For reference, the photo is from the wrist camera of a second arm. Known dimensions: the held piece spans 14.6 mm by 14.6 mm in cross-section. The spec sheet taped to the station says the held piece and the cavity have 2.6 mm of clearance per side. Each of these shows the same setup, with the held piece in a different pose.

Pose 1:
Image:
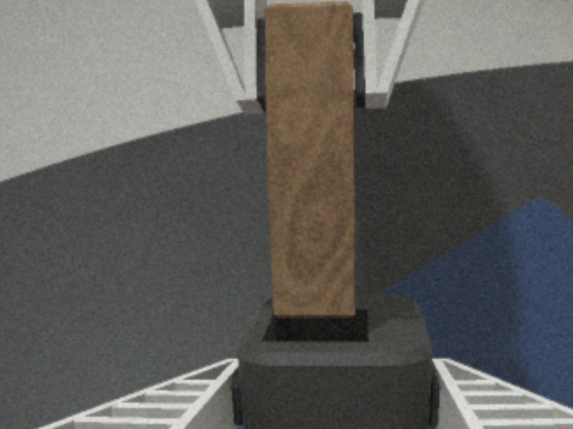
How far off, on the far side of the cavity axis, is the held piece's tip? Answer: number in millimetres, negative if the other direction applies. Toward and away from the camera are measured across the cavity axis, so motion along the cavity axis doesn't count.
-2.0
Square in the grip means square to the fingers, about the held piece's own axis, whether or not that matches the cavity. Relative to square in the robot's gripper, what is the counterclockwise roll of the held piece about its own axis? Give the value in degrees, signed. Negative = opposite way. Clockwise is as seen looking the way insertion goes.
0
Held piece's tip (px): (316, 307)
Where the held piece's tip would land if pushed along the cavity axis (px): (317, 327)

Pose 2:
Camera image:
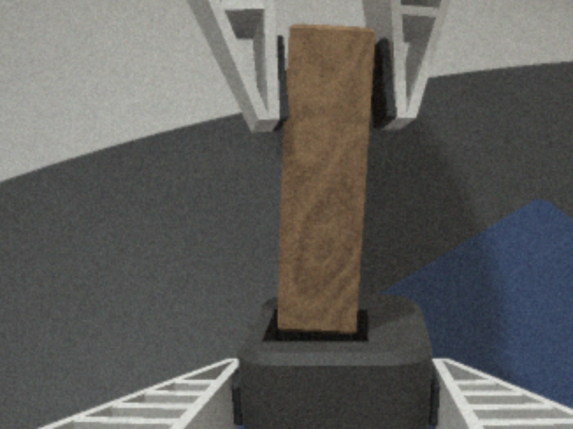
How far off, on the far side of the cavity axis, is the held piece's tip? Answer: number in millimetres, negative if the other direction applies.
0.2
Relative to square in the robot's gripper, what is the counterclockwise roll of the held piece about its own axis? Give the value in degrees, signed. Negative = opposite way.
-16
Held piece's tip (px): (317, 321)
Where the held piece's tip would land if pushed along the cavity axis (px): (317, 324)

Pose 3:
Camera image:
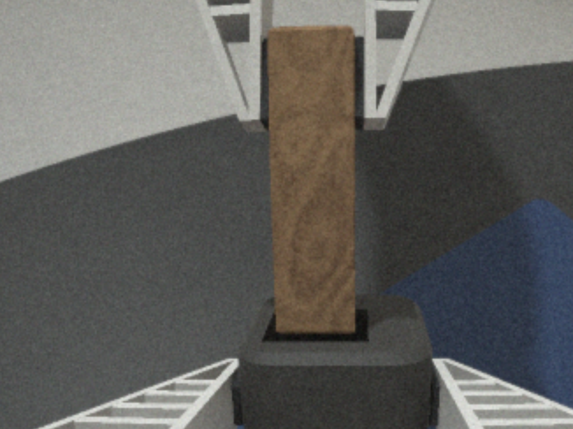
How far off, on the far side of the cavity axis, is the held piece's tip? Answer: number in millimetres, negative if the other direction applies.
0.0
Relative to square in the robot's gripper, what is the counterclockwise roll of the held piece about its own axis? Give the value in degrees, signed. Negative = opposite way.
0
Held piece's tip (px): (317, 322)
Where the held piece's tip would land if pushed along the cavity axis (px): (317, 324)

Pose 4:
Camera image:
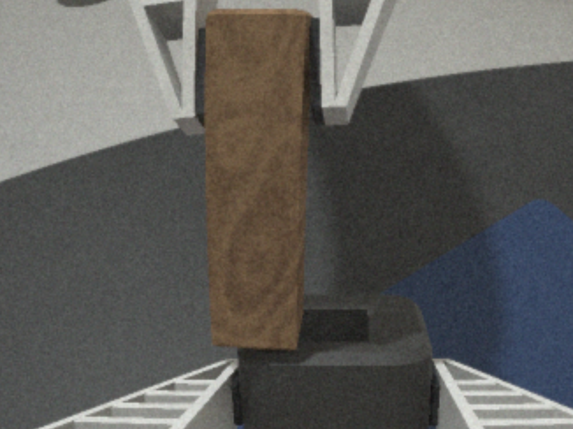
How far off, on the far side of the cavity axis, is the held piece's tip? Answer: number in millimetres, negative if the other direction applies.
-9.1
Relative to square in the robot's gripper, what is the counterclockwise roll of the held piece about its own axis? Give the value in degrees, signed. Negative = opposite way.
-1
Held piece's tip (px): (259, 331)
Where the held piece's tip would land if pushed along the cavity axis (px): (260, 343)

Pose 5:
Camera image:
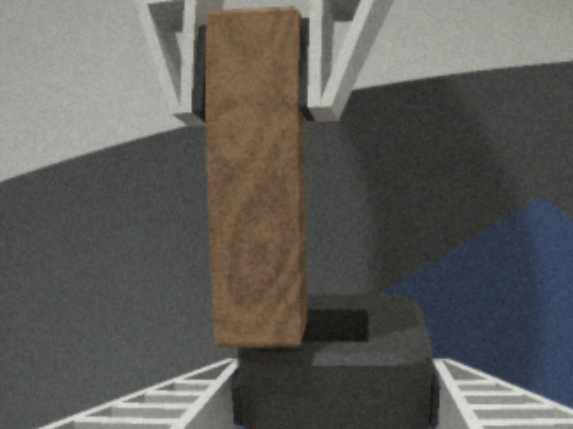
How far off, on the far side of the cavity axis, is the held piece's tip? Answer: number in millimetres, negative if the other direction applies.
-11.3
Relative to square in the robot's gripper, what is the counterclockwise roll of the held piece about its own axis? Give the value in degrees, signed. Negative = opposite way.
6
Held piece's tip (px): (263, 336)
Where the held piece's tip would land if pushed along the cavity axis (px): (263, 347)
